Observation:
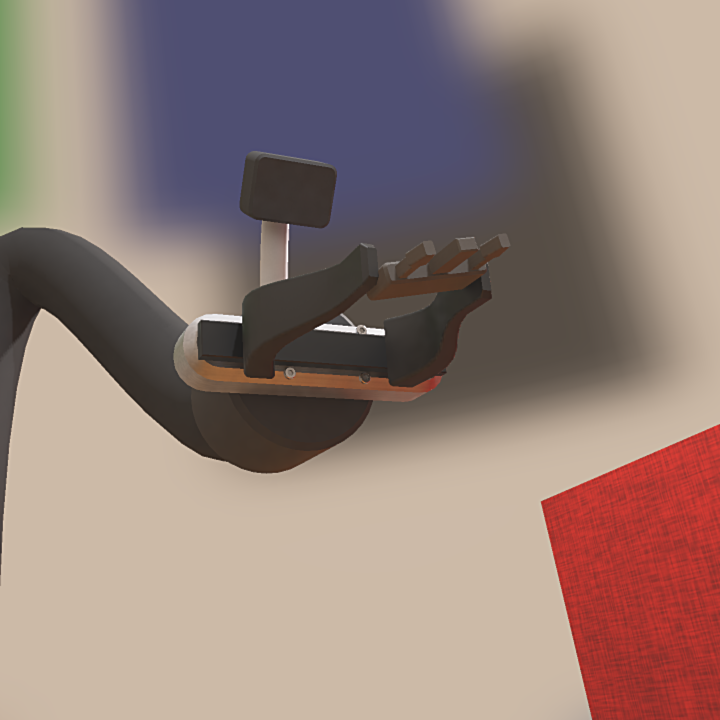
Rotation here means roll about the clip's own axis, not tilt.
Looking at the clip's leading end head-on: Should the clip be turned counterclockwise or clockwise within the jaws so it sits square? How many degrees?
13° clockwise
